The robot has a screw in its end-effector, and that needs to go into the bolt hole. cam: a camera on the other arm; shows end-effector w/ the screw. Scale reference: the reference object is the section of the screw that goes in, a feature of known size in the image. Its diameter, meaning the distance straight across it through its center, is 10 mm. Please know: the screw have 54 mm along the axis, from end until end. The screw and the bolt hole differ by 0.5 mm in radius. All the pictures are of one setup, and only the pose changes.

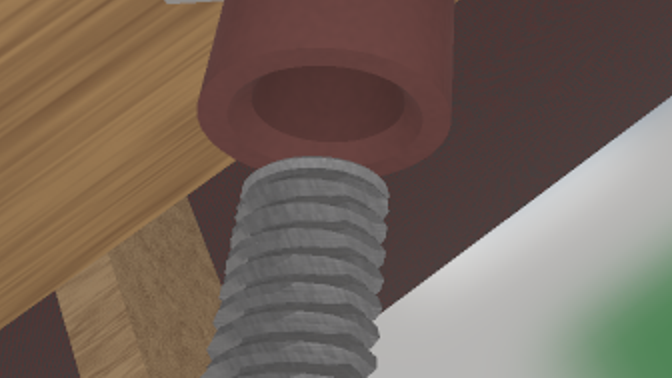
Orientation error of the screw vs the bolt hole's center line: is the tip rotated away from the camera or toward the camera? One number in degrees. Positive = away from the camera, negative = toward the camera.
0

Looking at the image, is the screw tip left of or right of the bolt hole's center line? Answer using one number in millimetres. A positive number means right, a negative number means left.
0.0
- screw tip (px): (316, 190)
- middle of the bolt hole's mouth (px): (326, 120)
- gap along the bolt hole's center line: 5.3 mm

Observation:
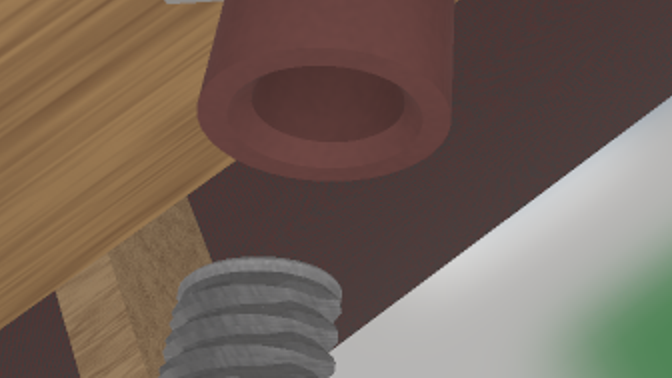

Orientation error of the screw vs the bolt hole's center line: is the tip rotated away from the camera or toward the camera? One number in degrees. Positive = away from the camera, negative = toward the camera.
0

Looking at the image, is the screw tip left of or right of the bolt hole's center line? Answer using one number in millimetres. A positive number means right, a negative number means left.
-2.4
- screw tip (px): (262, 288)
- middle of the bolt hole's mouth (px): (326, 120)
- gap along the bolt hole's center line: 12.0 mm

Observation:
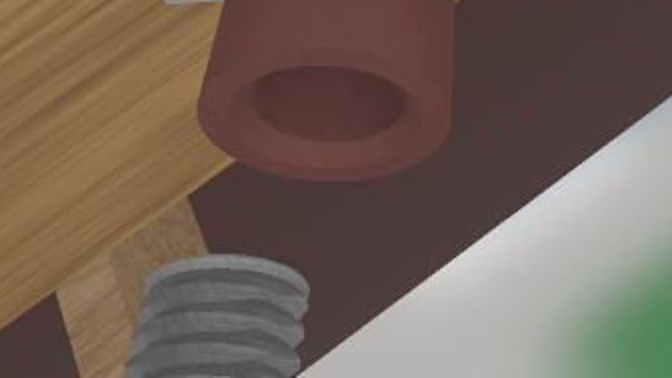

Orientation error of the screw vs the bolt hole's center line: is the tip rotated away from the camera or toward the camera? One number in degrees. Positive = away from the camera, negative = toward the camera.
-2

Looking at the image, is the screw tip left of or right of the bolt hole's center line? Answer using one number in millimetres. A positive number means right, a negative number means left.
-4.4
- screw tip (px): (230, 284)
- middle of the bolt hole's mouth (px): (326, 120)
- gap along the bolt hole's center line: 11.5 mm
